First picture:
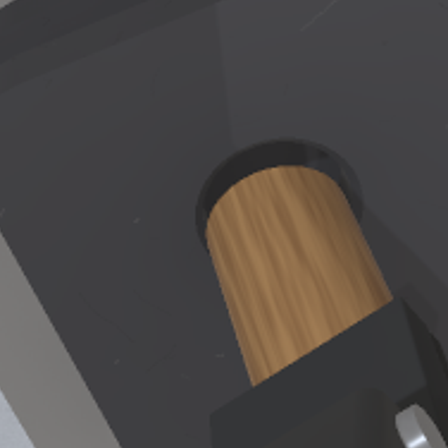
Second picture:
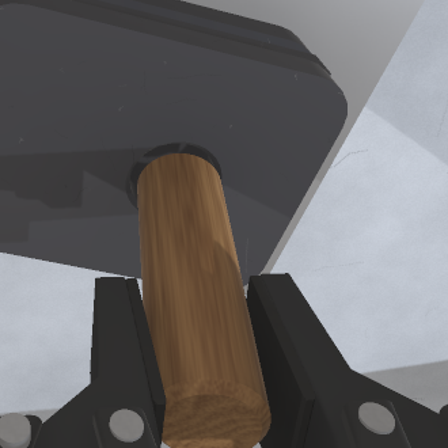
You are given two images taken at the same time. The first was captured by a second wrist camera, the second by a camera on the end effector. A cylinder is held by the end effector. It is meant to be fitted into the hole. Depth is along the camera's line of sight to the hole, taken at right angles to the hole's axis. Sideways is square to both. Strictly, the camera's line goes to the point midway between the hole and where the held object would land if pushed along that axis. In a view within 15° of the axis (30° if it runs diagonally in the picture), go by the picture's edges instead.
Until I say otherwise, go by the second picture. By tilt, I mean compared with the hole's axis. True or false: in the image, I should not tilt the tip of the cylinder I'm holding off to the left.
False
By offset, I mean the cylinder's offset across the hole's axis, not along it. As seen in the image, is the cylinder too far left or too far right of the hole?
Too far right
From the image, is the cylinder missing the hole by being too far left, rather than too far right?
No
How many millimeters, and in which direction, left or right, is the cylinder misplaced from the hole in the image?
0.9 mm, right
